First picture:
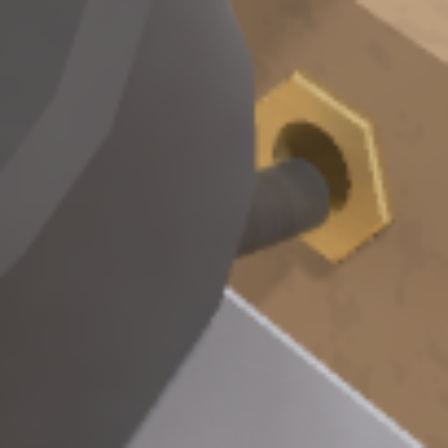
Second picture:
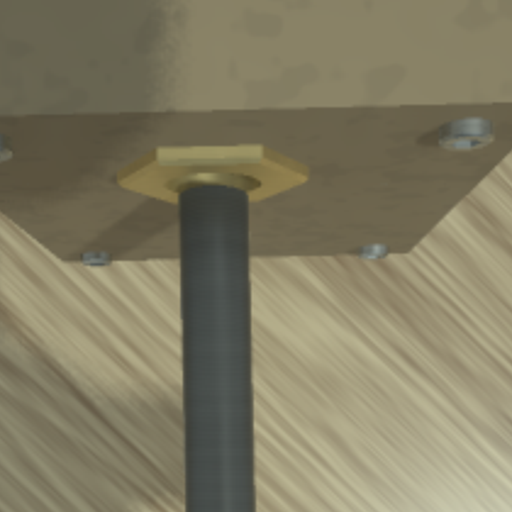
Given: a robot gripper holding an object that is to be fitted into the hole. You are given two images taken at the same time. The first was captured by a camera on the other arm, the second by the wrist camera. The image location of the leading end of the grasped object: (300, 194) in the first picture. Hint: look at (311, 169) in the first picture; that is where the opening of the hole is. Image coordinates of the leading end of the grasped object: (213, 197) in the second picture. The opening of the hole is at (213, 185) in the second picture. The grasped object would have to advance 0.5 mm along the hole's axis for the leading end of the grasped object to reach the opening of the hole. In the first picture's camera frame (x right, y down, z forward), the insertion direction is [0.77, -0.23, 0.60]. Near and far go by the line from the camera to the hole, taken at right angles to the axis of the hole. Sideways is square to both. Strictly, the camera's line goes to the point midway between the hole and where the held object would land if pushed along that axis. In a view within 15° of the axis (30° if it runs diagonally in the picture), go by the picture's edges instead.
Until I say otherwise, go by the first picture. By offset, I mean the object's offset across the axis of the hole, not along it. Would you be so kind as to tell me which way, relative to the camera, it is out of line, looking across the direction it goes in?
Away from the camera

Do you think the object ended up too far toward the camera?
No

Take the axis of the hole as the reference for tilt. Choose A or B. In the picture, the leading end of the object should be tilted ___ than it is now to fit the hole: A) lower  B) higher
B

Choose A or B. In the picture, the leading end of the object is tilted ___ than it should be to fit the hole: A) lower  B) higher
A
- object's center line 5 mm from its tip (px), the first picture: (261, 209)
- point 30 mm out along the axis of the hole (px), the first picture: (58, 288)
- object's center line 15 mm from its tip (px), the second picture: (217, 362)
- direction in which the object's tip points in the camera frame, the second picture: [-0.02, -1.00, 0.01]
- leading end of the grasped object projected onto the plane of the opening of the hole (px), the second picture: (213, 191)
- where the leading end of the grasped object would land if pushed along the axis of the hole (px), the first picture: (304, 192)

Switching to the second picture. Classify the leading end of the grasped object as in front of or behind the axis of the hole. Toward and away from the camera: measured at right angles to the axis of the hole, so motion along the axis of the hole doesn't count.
behind

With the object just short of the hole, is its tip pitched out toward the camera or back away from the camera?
Back away from the camera

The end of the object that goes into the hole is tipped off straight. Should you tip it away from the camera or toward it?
toward
